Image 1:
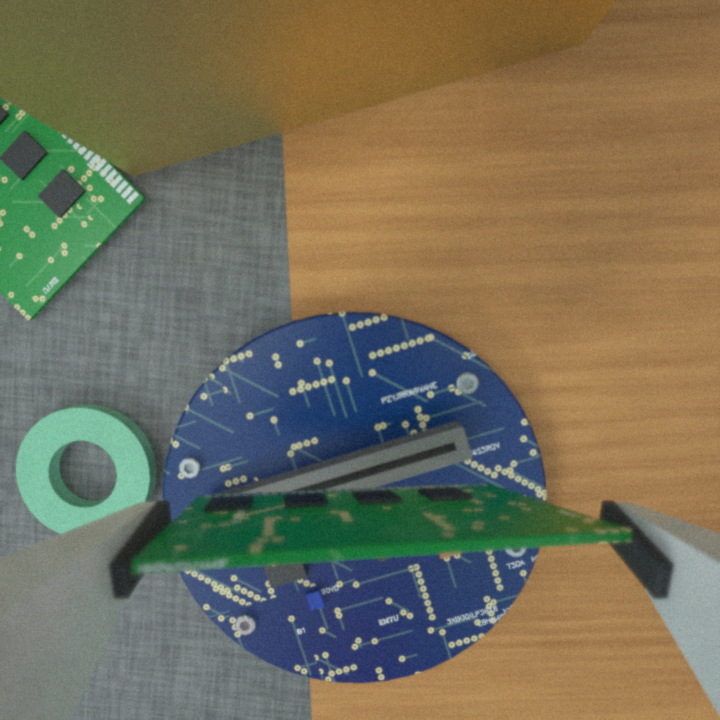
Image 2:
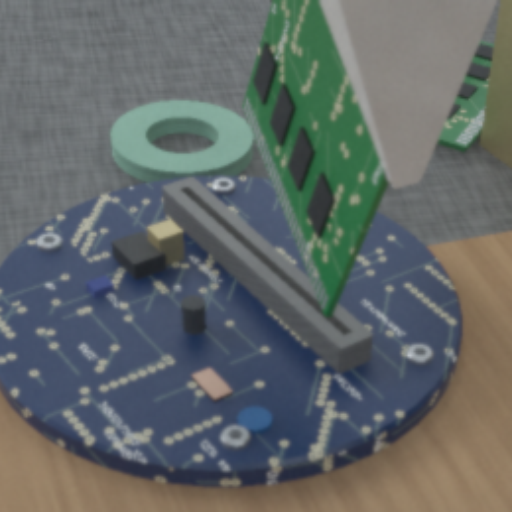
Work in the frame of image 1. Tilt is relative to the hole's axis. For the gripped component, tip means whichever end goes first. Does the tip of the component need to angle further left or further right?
Further right

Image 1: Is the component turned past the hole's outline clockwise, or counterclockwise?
clockwise

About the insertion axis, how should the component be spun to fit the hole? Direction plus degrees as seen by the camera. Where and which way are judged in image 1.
CCW 17°

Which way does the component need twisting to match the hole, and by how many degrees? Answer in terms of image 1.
Counterclockwise, 17°

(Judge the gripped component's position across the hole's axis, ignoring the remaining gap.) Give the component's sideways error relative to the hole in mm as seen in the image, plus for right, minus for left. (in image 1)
+4.7 mm

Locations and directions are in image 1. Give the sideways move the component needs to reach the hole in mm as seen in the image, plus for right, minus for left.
-4.7 mm

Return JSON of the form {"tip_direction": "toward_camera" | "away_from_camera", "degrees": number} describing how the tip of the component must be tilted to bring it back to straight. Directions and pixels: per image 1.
{"tip_direction": "toward_camera", "degrees": 14}

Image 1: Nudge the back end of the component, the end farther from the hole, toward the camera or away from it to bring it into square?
Away from it

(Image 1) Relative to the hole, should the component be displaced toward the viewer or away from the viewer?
Away from the viewer
